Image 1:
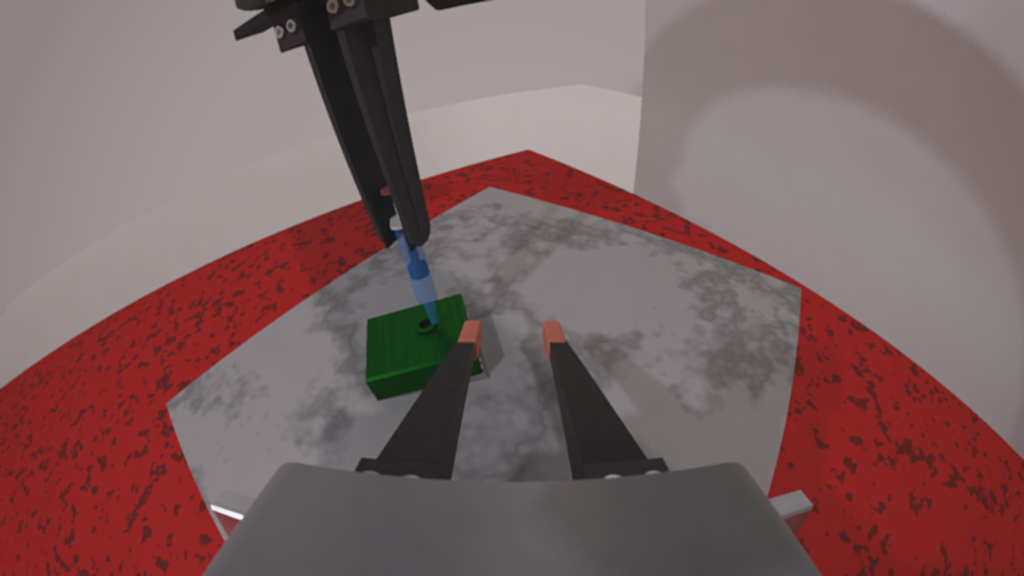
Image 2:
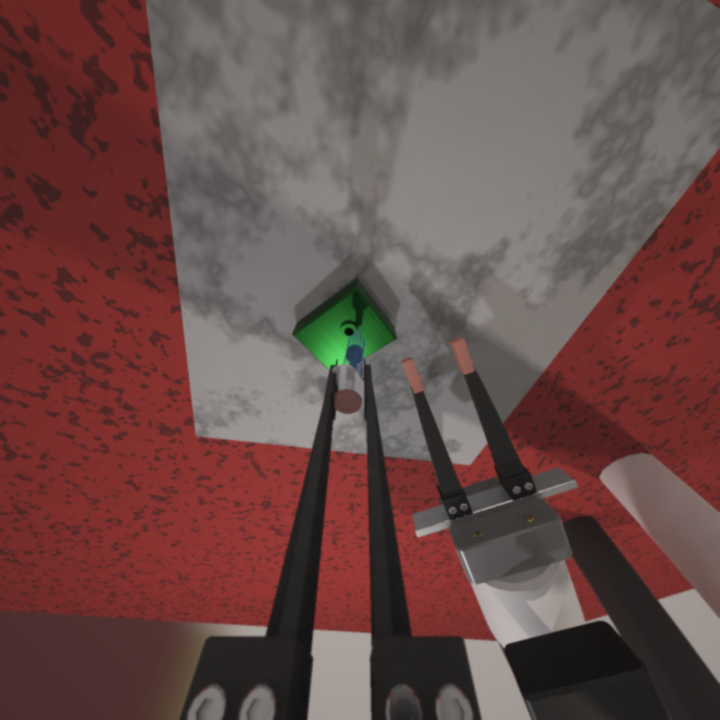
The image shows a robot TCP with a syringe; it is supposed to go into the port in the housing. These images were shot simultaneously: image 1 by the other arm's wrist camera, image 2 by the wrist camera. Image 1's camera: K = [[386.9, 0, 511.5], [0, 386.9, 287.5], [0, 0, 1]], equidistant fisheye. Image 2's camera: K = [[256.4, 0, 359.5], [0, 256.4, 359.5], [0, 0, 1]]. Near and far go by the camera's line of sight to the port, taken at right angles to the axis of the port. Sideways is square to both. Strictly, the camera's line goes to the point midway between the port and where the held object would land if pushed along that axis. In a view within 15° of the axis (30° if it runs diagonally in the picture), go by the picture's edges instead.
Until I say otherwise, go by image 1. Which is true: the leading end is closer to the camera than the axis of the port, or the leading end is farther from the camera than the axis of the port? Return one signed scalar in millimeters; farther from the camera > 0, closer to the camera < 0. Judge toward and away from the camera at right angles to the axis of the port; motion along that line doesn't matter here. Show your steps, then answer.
Image 1: leading end at (435, 321), port at (424, 323)
Image 2: leading end at (358, 331), port at (348, 331)
Let g be the gap along the axis, d the offset away from image 1's camera, and s the offset to the right in image 1
s ≈ 5.7 mm
In image 1 it looks -0.7 mm out along the axis: 0.75 g + 0.66 d - 0.01 s = -0.7
In image 2 it looks -0.8 mm out along the axis: 0.5 g - 0.56 d - 0.66 s = -0.8
Solving: g = 2.1 mm, d = -3.4 mm
Answer: -3.4
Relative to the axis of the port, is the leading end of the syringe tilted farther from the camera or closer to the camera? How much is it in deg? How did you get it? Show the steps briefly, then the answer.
If it were straight, the syringe would be seen about 49° from end-on
It's seen about 55° from end-on
Its back end leans 55 - 49 = 6° farther from the camera, so its leading end points closer to the camera
Answer: Closer, 6 degrees
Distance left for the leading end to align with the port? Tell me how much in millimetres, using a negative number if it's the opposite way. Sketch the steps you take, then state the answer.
Leading end at (435, 321), port at (424, 323)
Gap along the axis ≈ 2.1 mm
Pushed straight in, it lands at (436, 323)
Its miss has a component of 10.5 px right
Scale that way ≈ 1.85 px/mm
Offset = 10.5 / 1.85 = 5.7 mm
Answer: 5.7
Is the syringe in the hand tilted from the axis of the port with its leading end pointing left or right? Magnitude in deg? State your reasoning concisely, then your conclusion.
Leading end at (435, 321)
30 mm back along its center line: (419, 273)
If it were straight, that would be at (419, 277)
The difference has a component of 1.7 px right
At about 2.04 px/mm, that's 1.7 / 2.04 = 0.8 mm
Its back end leans asin(0.8 / 30) = 2° that way, so its leading end points left
Answer: Left, 2 degrees
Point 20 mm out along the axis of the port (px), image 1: (414, 295)
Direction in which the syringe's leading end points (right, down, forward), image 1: [0.15, 0.83, 0.54]
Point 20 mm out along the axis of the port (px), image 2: (347, 347)
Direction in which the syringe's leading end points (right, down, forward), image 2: [0.06, -0.51, 0.86]
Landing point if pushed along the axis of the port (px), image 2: (358, 329)
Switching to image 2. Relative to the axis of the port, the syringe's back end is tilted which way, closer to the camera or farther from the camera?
Closer
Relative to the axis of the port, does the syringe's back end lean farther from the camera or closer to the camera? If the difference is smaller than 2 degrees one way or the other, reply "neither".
Closer
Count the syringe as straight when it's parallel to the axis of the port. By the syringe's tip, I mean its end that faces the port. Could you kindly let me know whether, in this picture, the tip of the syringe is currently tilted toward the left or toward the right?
The tip is tilted toward the right.
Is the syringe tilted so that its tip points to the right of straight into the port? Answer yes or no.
yes
